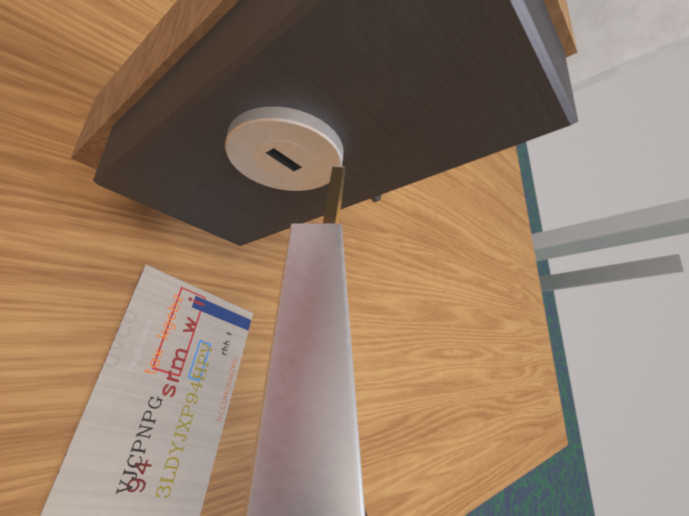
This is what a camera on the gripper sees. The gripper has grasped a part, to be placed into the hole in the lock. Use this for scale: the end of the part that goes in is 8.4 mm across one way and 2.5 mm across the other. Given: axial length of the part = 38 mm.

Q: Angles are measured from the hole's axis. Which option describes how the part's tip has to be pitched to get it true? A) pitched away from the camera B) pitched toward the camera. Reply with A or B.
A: B
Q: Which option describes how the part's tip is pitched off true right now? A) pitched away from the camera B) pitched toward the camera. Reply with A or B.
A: A
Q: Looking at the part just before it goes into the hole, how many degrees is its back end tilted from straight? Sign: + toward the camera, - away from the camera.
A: +7°
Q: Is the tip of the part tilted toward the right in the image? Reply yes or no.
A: yes
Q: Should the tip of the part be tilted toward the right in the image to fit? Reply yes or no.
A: no
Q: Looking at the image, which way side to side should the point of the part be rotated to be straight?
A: Left
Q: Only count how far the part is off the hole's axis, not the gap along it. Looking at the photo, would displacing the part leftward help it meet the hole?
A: Yes
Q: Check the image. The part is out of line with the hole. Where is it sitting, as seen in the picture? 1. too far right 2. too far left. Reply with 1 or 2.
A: 1
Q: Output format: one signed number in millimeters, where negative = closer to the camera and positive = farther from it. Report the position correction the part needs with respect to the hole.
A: 4.2
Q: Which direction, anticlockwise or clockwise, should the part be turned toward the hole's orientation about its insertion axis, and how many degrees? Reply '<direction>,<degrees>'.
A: anticlockwise,41
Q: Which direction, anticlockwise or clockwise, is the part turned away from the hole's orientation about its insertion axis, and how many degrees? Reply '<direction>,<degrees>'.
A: clockwise,41
